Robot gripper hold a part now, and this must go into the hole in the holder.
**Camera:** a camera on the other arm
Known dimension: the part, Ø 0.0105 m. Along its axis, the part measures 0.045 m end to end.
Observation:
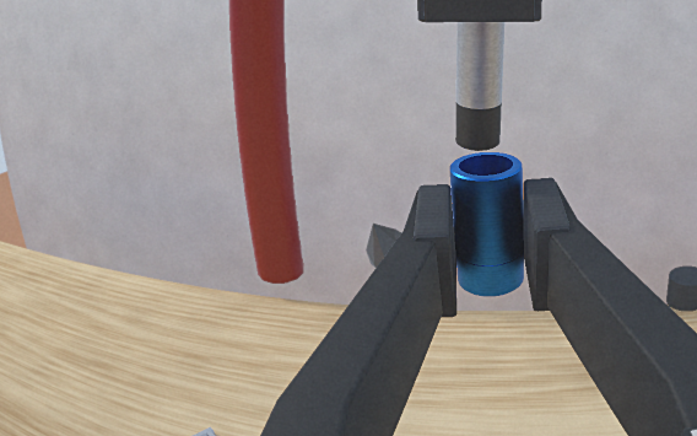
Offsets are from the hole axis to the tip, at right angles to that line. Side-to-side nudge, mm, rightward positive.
1.7 mm
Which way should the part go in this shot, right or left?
It should go right.
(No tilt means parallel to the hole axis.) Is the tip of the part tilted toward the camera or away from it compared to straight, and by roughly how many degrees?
Away from the camera, 4.8°
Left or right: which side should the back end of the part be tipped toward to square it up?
Left
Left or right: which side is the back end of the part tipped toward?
Right
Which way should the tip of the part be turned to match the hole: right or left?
Right
